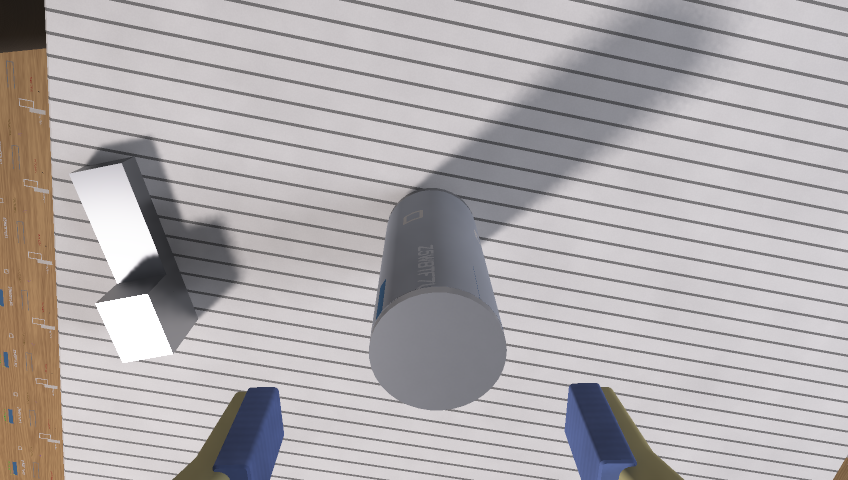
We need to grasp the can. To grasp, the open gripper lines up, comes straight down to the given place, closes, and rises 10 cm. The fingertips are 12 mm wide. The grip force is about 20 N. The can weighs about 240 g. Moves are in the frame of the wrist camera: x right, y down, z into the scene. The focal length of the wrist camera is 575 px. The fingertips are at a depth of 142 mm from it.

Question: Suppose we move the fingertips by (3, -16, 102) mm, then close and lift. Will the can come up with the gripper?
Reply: Yes
